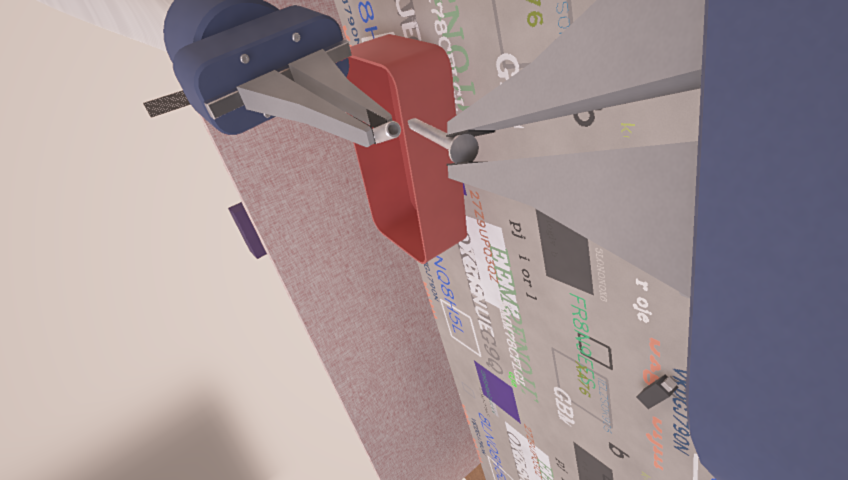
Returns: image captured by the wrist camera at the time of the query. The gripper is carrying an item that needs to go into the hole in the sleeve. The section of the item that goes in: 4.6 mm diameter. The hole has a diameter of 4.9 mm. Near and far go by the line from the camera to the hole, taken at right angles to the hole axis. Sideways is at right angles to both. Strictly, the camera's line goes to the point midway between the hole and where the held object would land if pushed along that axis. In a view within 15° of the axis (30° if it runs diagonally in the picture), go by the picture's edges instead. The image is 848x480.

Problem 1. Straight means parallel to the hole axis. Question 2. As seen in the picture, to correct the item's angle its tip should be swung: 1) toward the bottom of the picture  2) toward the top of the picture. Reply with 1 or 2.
1
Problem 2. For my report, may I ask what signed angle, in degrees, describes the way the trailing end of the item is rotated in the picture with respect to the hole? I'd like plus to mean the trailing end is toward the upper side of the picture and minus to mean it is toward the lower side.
-16°
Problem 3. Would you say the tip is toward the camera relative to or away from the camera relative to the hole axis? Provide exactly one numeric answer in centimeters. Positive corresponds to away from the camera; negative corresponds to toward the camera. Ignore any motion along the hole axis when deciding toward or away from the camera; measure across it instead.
0.2
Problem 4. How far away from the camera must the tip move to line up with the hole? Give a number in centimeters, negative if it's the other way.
-0.2
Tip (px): [408, 121]
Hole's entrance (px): [393, 129]
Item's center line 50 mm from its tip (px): [462, 148]
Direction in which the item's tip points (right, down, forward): [-0.37, -0.39, 0.84]
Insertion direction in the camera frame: [-0.38, -0.11, 0.92]
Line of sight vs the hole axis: 19°
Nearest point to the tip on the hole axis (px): [405, 125]
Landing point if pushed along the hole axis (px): [396, 125]
